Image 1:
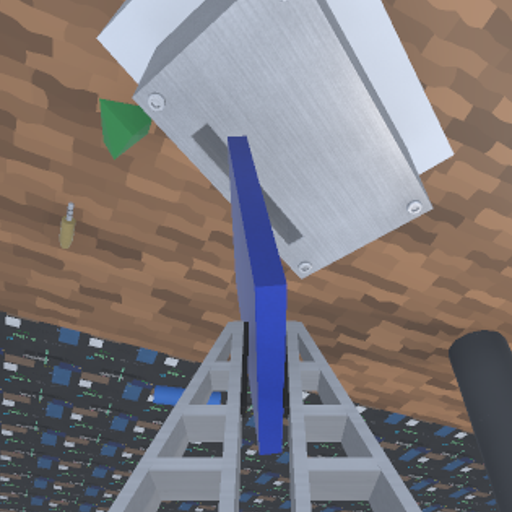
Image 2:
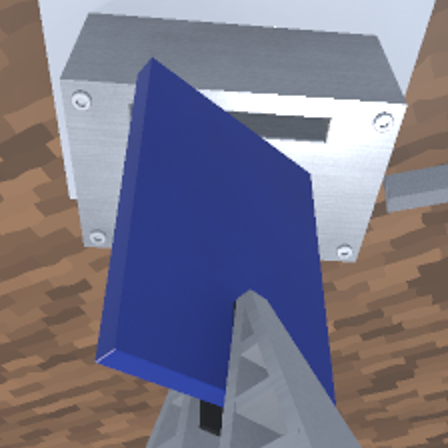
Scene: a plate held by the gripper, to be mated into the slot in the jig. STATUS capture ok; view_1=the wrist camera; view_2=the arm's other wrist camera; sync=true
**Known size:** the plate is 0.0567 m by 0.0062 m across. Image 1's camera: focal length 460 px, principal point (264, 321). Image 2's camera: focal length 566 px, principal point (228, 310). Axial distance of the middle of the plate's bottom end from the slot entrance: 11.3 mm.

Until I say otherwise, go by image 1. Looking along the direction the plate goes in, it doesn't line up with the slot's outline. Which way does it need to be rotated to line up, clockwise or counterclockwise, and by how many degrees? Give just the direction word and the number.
counterclockwise 37
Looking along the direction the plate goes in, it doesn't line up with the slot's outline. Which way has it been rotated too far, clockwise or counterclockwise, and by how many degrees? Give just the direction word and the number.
clockwise 37
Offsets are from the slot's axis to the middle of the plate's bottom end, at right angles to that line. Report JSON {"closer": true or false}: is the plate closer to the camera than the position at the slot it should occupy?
{"closer": false}
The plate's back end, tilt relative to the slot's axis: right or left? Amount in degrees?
7 degrees right
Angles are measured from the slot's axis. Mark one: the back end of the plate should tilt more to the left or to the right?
left
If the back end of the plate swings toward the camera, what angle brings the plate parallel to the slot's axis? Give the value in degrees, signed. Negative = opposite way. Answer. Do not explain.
-7
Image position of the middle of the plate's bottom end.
(240, 216)
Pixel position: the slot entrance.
(252, 191)
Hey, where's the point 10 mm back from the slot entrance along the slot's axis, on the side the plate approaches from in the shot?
(251, 206)
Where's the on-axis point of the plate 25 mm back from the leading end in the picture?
(247, 253)
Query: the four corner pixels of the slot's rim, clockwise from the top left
(191, 137), (207, 124), (303, 237), (288, 245)
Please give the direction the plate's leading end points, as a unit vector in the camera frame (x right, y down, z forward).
[-0.13, -0.65, 0.75]
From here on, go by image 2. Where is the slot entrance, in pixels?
(230, 123)
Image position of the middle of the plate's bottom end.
(231, 127)
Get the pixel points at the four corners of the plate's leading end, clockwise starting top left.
(152, 56), (310, 173), (295, 184), (137, 73)
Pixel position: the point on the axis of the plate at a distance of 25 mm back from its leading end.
(231, 194)
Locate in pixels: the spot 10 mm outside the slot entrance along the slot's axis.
(230, 142)
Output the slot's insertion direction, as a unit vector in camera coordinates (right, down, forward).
[0.00, -0.74, 0.68]
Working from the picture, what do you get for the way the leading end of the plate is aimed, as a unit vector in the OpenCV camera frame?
[0.00, -0.84, 0.54]
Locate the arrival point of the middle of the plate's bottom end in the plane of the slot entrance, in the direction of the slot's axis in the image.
(231, 107)
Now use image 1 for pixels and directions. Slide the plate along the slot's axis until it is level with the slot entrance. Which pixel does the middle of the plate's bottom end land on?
(241, 198)
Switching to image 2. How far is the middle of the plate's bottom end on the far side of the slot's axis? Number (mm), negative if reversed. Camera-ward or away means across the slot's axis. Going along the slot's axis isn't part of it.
-5.1
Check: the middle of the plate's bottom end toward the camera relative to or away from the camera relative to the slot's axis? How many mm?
5.1 mm toward
